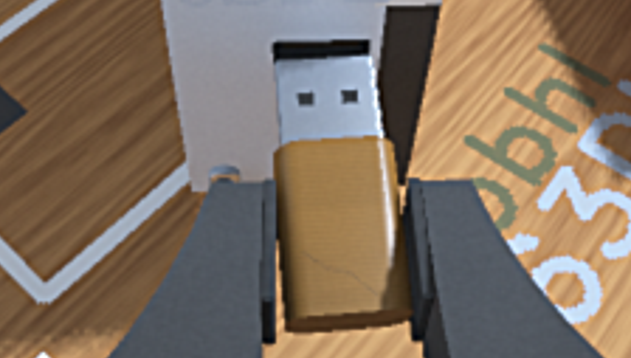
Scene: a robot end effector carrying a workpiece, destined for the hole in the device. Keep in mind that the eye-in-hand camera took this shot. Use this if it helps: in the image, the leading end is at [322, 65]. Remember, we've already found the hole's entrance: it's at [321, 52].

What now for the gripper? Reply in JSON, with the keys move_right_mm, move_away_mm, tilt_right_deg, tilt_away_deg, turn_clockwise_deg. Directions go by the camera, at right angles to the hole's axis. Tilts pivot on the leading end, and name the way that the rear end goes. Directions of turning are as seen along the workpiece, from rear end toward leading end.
{"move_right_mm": -0.1, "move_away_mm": 0.0, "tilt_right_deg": -1, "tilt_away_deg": -9, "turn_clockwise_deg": 0}
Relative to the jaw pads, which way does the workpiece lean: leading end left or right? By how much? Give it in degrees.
Left, 4°
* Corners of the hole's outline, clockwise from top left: [272, 41], [371, 39], [368, 63], [272, 65]
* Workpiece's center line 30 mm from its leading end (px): [346, 299]
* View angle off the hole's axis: 51°
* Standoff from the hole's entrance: 2.2 mm
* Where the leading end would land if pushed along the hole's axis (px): [321, 52]
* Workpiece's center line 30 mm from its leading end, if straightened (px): [338, 286]
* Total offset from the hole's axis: 0.1 mm
